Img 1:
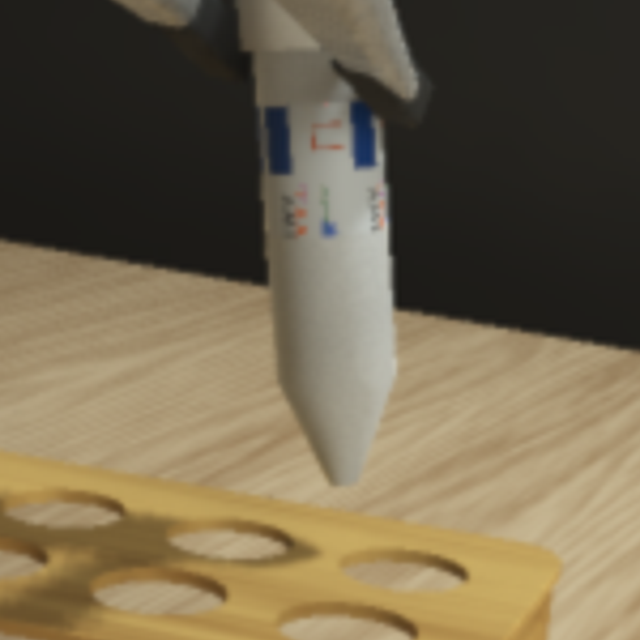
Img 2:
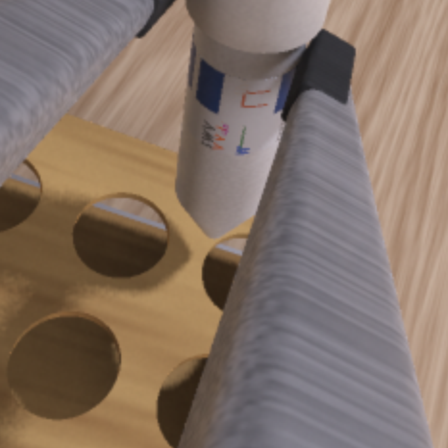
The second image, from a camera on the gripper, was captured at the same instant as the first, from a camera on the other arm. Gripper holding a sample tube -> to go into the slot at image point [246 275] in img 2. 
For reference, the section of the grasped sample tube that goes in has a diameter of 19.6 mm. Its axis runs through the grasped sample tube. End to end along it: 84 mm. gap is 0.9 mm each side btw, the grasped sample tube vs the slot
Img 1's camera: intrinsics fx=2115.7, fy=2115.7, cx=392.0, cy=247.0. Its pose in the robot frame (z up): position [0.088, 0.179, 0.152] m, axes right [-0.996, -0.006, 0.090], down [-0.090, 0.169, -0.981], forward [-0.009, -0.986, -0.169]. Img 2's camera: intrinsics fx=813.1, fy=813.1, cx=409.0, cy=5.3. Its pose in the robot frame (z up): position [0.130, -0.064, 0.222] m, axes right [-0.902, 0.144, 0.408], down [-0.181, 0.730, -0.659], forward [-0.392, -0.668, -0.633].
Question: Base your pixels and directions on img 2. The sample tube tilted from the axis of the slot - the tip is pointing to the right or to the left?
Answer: Right
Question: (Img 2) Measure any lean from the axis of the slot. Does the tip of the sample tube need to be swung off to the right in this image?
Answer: No.
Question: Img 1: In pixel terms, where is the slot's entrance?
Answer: (403, 569)
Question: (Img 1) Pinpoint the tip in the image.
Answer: (343, 482)
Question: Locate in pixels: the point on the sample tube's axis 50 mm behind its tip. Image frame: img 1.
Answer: (323, 177)
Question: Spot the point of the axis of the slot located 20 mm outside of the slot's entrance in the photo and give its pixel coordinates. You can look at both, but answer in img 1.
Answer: (414, 450)
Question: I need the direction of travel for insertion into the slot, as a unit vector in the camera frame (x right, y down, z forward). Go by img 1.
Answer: [-0.09, 0.98, 0.17]
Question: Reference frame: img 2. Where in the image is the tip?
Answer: (214, 229)
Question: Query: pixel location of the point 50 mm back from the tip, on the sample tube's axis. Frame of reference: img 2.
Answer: (241, 83)
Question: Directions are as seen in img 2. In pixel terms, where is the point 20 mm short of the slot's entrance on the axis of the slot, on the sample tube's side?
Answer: (272, 234)
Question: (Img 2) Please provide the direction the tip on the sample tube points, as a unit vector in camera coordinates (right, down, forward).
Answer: [-0.26, 0.72, 0.65]
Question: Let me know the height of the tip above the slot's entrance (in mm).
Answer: 12.4 mm
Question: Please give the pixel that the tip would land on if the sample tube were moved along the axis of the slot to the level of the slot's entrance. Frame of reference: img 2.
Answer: (200, 254)
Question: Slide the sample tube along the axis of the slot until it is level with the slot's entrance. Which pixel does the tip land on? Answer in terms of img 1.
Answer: (337, 554)
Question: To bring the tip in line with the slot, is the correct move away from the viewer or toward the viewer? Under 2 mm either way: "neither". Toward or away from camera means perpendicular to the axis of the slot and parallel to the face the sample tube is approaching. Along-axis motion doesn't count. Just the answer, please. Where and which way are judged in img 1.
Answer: Toward
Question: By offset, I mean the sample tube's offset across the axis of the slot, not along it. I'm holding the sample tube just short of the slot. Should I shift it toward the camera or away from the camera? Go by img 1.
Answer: I should shift it toward the camera.
